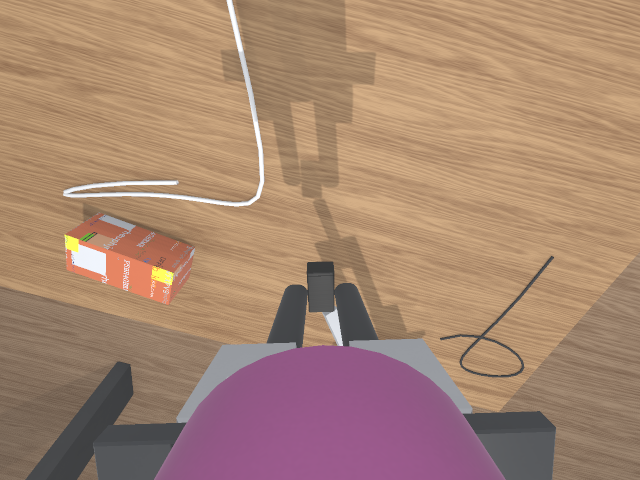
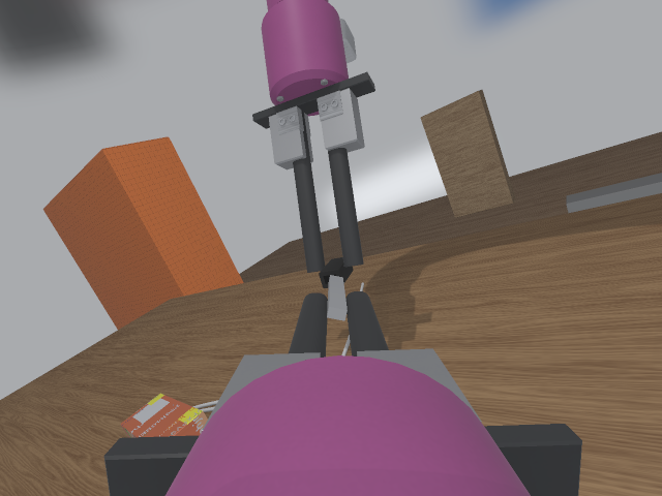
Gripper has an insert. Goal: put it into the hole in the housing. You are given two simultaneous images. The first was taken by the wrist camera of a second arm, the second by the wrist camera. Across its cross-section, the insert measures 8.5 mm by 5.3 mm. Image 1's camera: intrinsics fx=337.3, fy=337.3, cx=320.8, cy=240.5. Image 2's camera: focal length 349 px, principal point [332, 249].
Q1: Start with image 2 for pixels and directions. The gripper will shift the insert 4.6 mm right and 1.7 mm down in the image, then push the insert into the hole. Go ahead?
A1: No. That move goes the wrong way. Swing the insert's back end 17.4° left and 11.4° down in the image, pivoting on its leading end. Turn it 25.6° counterclockwise, as seen from its back end. Move the insert 4.6 mm left and 1.7 mm down in the image. Then guide it straight in.
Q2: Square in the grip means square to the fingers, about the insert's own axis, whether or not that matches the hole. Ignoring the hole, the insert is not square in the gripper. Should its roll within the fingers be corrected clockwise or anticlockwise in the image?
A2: Anticlockwise
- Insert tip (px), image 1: [329, 310]
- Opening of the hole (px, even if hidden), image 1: [321, 305]
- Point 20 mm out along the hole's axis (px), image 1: [322, 330]
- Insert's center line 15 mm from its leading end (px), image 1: [338, 329]
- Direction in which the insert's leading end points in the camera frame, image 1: [-0.37, -0.86, -0.36]
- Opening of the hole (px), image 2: [330, 279]
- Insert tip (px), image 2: [335, 280]
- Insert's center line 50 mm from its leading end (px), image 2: [336, 302]
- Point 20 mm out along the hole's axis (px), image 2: [320, 292]
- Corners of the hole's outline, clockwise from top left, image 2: [323, 276], [336, 274], [338, 282], [325, 284]
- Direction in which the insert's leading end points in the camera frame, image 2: [0.00, -0.14, 0.99]
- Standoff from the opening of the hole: 3.5 mm
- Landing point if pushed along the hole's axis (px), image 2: [337, 277]
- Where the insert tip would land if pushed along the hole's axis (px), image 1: [329, 305]
